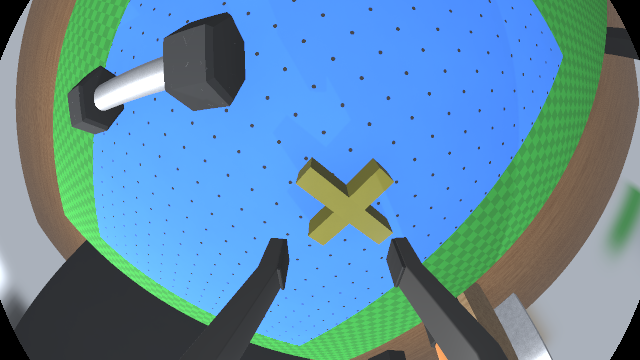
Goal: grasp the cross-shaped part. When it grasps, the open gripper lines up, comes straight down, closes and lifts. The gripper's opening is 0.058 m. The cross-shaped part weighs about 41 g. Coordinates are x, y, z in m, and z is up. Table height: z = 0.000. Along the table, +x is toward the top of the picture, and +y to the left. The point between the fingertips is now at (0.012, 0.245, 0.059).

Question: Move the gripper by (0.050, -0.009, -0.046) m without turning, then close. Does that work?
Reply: No
